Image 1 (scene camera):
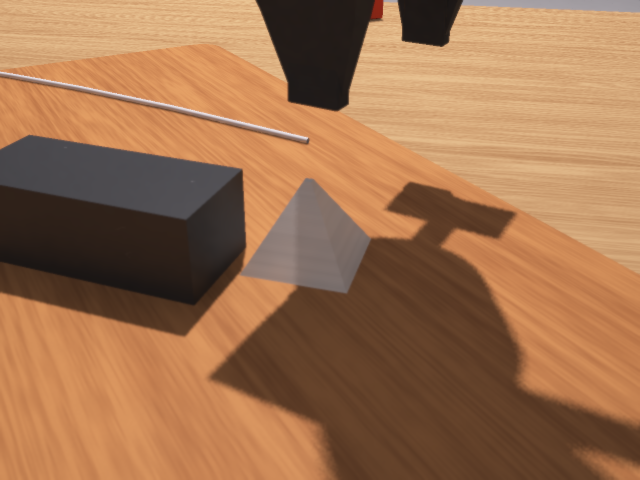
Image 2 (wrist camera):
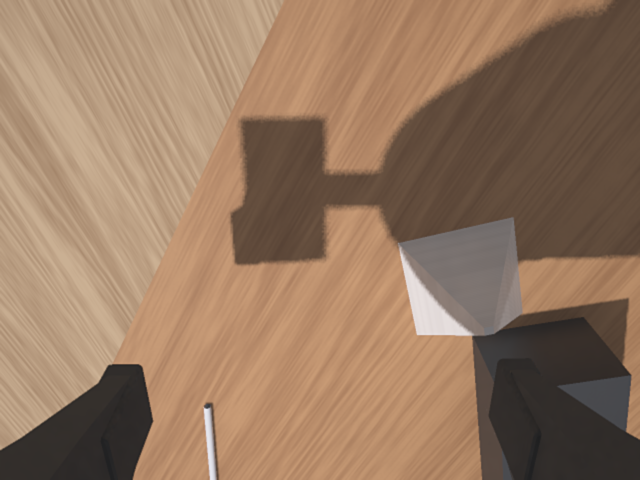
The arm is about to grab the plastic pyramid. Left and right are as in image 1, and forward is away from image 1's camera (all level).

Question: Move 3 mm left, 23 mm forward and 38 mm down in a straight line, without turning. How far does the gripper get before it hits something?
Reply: All the way
